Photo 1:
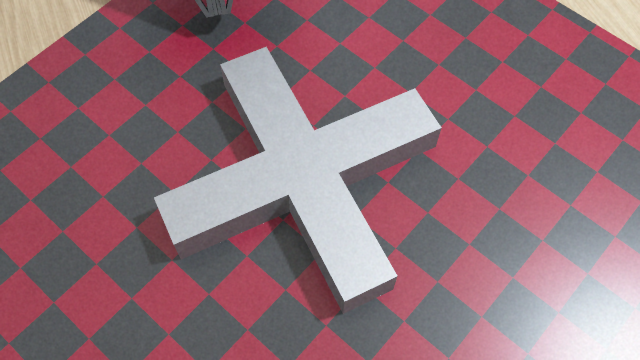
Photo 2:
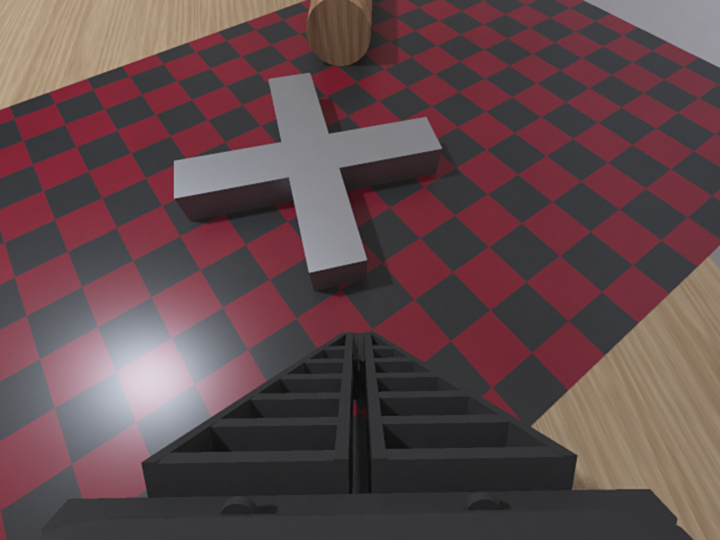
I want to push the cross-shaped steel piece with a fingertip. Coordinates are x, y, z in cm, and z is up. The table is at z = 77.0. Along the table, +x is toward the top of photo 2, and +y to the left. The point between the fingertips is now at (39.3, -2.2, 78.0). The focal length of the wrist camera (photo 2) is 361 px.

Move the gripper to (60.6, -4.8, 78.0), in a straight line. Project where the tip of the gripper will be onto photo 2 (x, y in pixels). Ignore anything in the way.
(400, 15)

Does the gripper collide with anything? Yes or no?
Yes

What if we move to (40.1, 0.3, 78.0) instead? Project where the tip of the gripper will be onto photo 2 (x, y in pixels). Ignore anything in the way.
(288, 329)

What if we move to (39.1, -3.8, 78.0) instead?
(405, 357)
